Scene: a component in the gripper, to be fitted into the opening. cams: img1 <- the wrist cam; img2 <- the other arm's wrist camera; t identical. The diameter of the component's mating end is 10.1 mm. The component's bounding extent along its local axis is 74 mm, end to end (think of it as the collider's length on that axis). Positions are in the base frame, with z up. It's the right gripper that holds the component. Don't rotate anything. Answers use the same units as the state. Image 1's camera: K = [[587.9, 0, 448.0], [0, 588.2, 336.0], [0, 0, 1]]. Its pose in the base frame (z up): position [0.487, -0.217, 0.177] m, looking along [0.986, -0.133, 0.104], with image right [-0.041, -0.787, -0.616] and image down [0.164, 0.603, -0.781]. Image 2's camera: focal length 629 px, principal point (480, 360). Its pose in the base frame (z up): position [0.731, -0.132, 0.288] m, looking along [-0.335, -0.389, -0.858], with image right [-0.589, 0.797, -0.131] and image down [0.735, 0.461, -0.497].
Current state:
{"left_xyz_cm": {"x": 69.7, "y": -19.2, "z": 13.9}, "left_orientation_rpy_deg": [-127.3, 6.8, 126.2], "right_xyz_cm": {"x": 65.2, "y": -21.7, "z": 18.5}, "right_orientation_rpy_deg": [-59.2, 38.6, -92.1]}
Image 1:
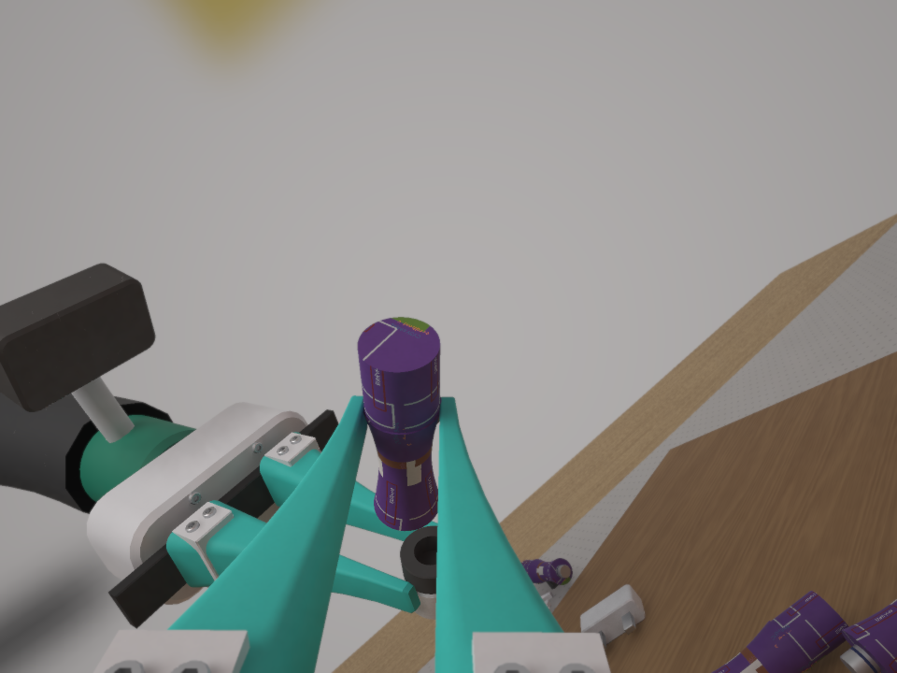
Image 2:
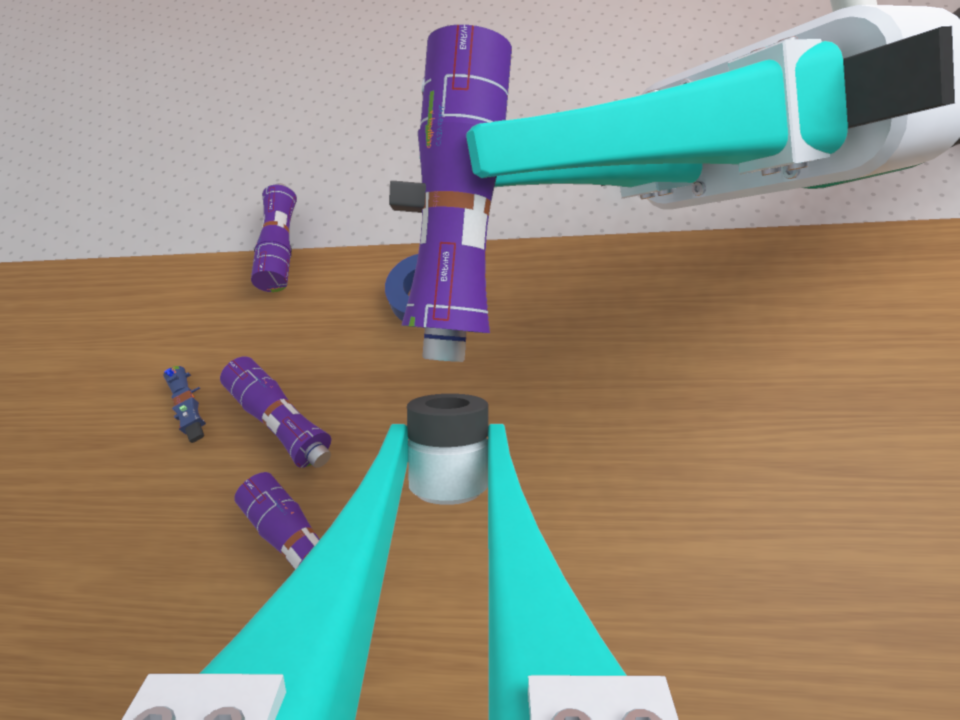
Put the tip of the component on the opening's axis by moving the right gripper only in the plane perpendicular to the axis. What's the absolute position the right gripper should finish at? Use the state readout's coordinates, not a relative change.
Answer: {"x": 64.8, "y": -22.0, "z": 17.9}
